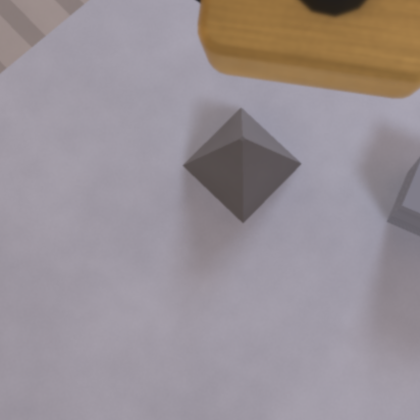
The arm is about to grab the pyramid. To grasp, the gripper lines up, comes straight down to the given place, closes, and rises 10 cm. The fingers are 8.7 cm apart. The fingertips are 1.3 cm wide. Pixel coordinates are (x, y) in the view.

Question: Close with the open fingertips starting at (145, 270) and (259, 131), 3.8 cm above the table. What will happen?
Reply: It's held firmly, and lifts cleanly.
